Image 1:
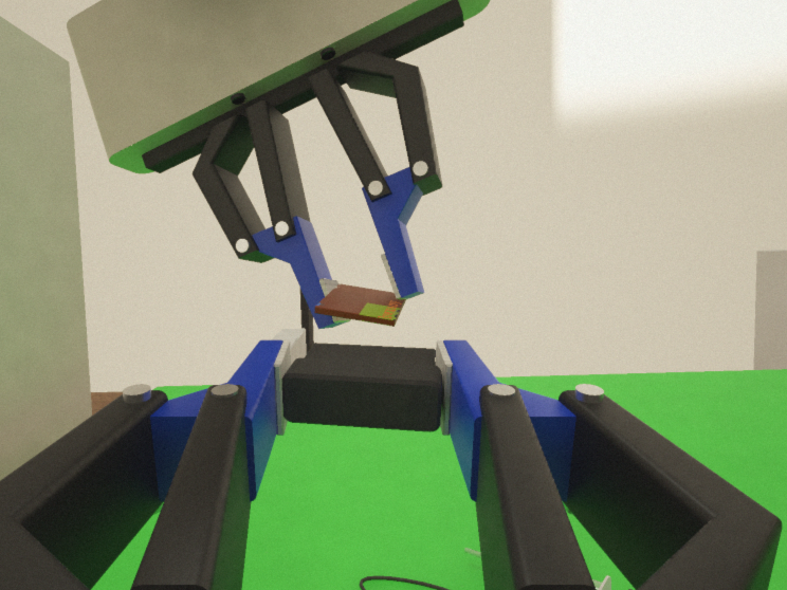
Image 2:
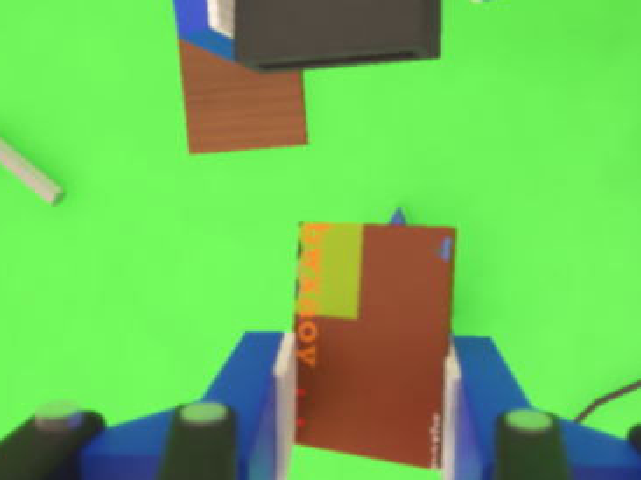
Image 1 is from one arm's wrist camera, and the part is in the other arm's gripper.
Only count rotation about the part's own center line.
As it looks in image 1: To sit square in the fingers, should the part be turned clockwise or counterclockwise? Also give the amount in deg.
Counterclockwise, 30°
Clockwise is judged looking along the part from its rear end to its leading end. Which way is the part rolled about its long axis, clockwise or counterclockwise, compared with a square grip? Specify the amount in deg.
Counterclockwise, 30°
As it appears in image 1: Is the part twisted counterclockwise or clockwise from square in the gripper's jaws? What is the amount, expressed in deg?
Clockwise, 30°
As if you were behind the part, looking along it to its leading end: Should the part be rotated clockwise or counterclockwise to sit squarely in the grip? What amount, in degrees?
Clockwise, 30°
